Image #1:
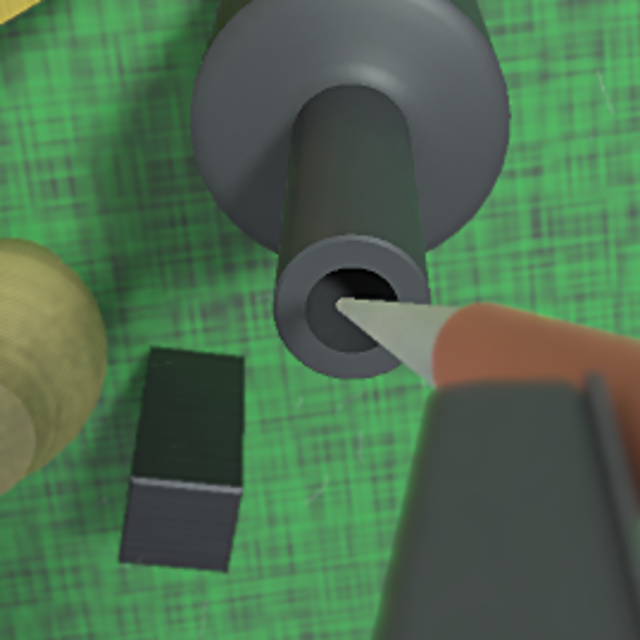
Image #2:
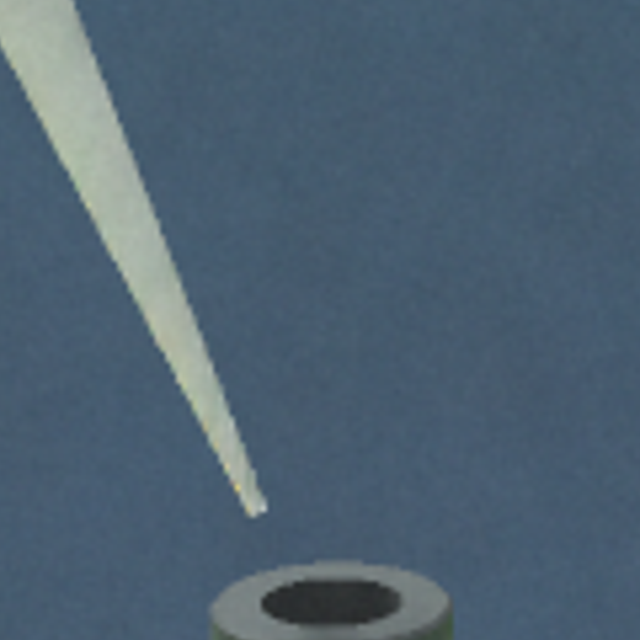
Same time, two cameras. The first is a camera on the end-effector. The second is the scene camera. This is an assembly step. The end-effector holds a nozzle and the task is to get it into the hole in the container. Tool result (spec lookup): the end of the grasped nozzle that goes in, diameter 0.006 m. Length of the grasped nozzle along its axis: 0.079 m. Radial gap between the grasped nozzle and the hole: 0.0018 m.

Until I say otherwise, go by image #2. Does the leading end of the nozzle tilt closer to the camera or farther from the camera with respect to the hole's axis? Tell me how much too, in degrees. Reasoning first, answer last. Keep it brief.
If it were straight, the nozzle would be seen about 71° from end-on
It's seen about 90° from end-on
Its tail end leans 90 - 71 = 19° farther from the camera, so its leading end points closer to the camera
Answer: Closer, 19°

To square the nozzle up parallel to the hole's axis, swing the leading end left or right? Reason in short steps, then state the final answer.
Leading end at (258, 513)
30 mm back along its center line: (70, 99)
If it were straight, that would be at (245, 67)
The difference has a component of 180.0 px left
At about 15.44 px/mm, that's 180.0 / 15.44 = 11.7 mm
Its tail end leans asin(11.7 / 30) = 23° that way, so its leading end points right
Answer: Left
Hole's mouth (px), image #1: (352, 310)
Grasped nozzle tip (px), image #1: (342, 304)
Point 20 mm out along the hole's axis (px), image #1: (353, 446)
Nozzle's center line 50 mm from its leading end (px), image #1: (543, 385)
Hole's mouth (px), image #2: (331, 602)
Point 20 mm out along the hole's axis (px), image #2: (325, 313)
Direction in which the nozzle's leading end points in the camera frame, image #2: [0.41, 0.91, 0.04]
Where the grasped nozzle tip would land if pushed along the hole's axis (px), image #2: (261, 604)
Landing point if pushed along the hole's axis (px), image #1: (342, 268)

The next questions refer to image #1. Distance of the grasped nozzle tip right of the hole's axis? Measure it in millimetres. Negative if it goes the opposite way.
-1.0

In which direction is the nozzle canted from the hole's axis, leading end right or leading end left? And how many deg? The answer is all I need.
Left, 13°

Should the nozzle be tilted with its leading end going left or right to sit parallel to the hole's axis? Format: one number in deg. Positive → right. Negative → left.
13
